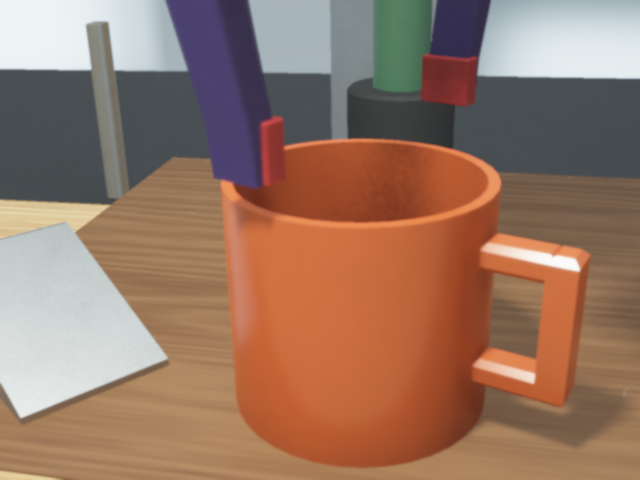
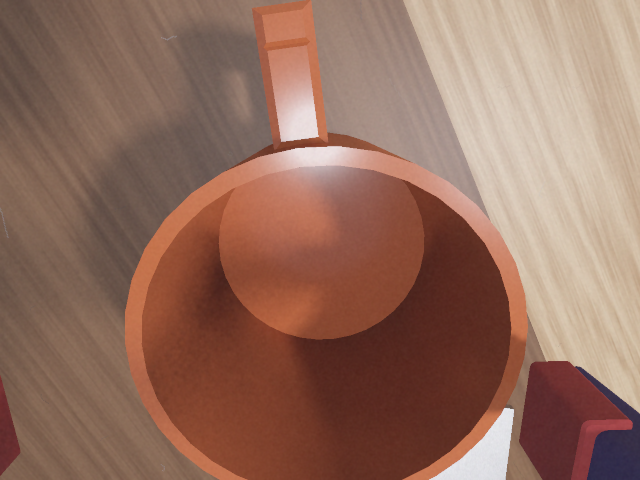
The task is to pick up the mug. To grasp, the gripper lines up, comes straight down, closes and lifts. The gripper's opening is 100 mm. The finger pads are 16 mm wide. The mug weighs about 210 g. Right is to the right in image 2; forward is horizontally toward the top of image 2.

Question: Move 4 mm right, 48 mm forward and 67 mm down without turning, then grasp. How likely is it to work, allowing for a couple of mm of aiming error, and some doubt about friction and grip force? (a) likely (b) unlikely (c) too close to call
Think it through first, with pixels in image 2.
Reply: Open fingertips: (141, 142) and (455, 138)
Their height above the table: 21 mm
Way in: clear.
The fingers overlap it by 57 mm from their tips.
Width at the pads: 11 mm
Once gripped, the pads press on it head-on.
Weight: about 210 g
Center of mass: (320, 257), 33 mm horizontally from the middle of where it's gripped
The pads can hold that.
Answer: a

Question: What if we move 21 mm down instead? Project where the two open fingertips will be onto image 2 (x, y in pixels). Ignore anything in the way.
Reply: (73, 353) and (481, 346)

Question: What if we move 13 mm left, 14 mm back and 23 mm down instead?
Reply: (35, 399) and (421, 391)

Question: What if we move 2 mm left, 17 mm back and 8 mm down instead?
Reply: (44, 452) and (485, 443)

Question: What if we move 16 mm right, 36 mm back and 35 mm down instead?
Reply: (172, 436) and (504, 429)

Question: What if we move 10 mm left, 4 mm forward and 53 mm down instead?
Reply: (96, 288) and (414, 282)
